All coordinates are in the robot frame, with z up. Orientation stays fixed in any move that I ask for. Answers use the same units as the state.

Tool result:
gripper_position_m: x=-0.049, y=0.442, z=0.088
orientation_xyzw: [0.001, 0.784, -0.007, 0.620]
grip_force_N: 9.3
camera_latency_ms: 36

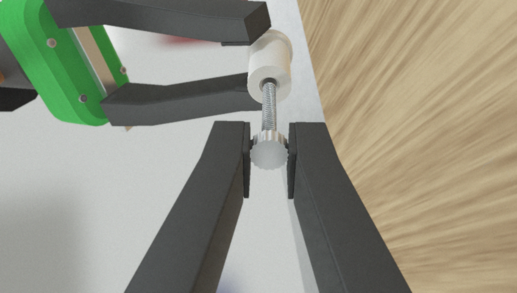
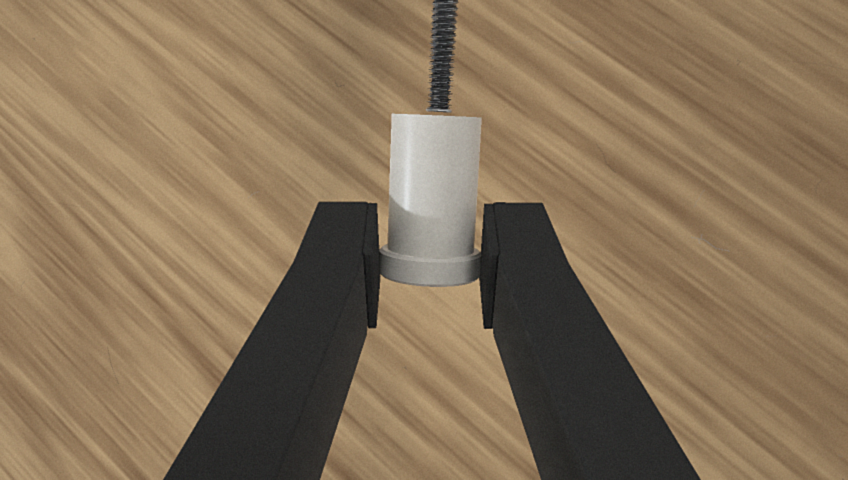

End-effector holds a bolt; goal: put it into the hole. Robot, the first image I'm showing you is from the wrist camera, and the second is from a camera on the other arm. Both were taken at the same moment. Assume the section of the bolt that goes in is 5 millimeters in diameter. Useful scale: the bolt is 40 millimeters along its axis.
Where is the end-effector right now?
x=-0.049, y=0.442, z=0.088
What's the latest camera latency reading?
36 ms
